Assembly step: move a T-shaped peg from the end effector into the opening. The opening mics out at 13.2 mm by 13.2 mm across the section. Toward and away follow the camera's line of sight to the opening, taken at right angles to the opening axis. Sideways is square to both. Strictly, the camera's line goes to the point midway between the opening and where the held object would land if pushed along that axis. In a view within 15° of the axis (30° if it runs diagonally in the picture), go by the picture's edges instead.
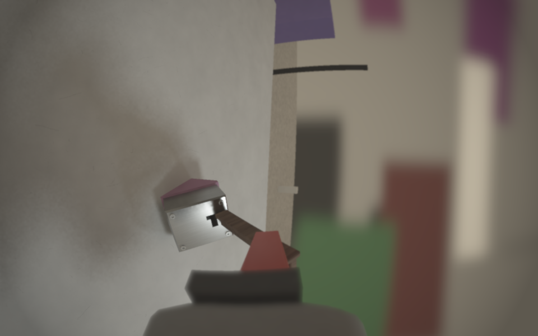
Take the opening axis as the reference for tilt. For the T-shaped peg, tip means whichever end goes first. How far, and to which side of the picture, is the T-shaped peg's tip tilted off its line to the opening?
12° to the left
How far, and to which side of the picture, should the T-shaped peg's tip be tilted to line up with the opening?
12° to the right
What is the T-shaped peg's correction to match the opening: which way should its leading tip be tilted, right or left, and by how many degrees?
Right, 12 degrees
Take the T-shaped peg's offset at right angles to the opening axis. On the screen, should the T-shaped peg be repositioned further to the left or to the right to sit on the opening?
It should be repositioned further to the left.
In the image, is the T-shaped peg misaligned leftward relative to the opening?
No
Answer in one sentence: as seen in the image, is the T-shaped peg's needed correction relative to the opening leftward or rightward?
Its needed correction is leftward.
